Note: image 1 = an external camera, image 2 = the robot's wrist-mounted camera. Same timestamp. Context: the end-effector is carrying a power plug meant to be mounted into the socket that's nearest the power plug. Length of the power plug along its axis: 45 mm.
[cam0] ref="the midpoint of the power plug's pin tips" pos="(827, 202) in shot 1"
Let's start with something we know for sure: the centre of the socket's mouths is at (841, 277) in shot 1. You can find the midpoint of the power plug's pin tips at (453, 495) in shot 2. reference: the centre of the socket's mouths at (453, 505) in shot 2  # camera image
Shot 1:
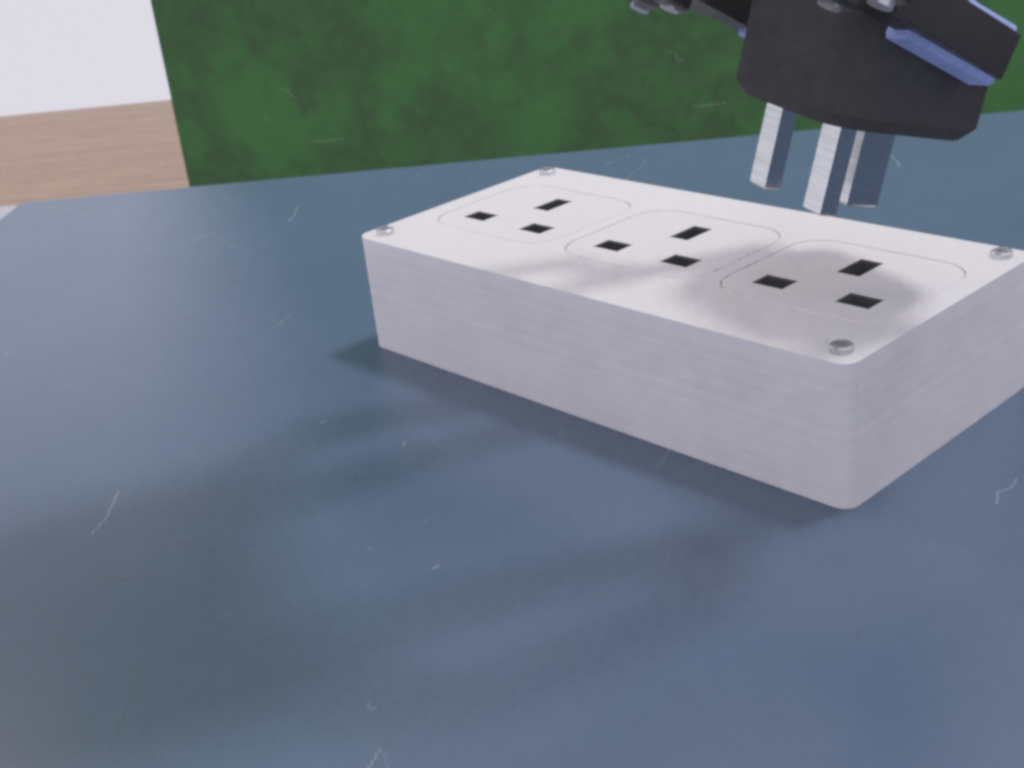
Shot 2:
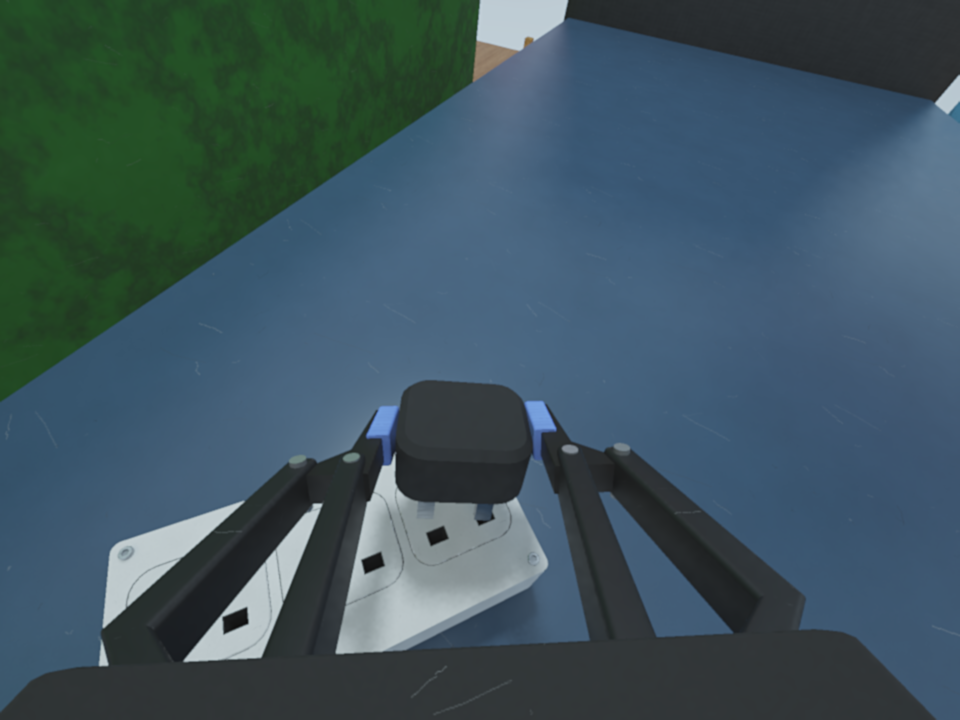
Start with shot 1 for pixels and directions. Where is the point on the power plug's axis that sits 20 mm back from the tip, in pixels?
(850, 110)
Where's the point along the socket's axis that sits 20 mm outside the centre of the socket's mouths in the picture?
(840, 191)
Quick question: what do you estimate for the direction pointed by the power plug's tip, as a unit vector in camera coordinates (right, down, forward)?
[-0.16, 0.93, 0.34]
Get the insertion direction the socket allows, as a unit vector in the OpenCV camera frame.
[0.10, 0.90, 0.41]
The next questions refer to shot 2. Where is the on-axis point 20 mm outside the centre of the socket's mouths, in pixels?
(456, 486)
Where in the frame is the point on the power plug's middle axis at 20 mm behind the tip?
(458, 461)
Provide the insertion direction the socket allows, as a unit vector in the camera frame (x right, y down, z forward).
[-0.12, 0.65, 0.75]
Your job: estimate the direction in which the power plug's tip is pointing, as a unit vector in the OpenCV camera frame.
[-0.13, 0.83, 0.54]
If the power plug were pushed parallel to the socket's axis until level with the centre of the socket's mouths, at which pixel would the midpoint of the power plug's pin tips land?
(450, 511)
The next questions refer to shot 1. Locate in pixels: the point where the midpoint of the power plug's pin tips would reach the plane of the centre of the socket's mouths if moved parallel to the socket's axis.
(828, 278)
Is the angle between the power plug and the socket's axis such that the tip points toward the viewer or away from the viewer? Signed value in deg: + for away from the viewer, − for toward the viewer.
-7.4
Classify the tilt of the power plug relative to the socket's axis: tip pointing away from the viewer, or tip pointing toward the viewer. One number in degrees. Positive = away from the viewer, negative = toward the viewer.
-7.4
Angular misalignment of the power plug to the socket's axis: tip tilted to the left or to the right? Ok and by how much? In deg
13.9° left
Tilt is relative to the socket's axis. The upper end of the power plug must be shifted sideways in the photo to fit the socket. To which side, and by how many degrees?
Left, 13.9°
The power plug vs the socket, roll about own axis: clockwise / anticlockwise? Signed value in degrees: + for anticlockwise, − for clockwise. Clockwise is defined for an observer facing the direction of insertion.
-22.7
